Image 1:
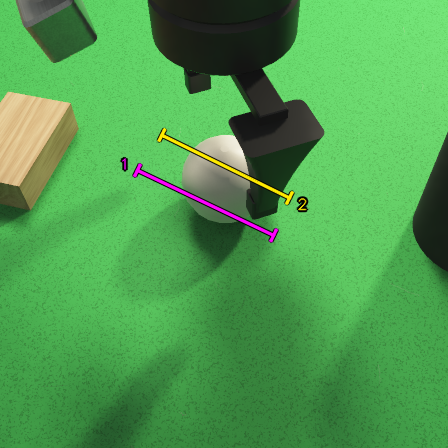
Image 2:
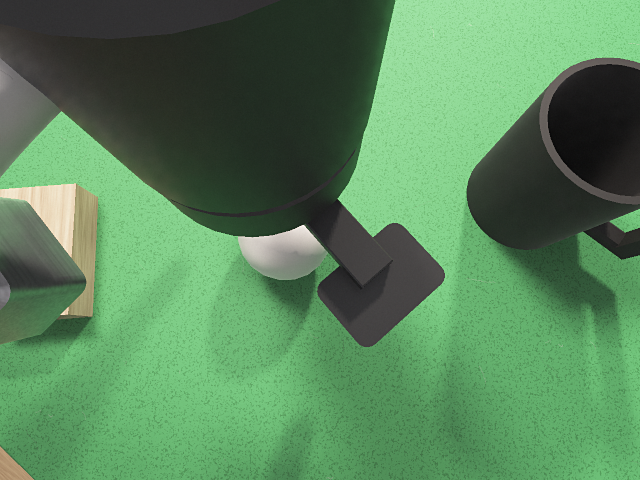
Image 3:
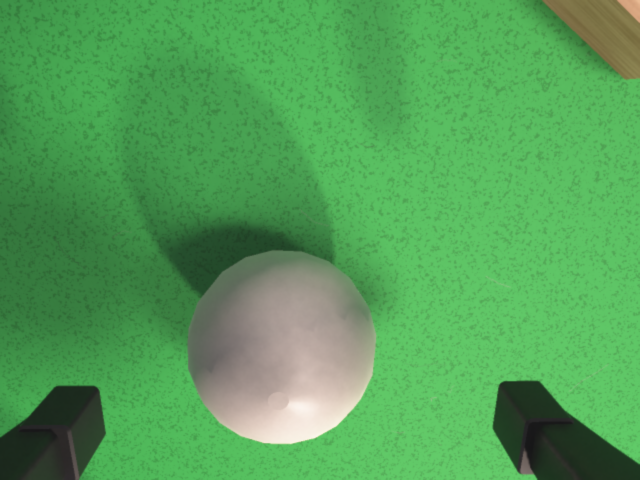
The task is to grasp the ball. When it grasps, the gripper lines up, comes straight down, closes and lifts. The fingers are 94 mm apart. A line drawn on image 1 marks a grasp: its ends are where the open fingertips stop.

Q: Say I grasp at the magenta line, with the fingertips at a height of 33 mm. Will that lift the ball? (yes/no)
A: no
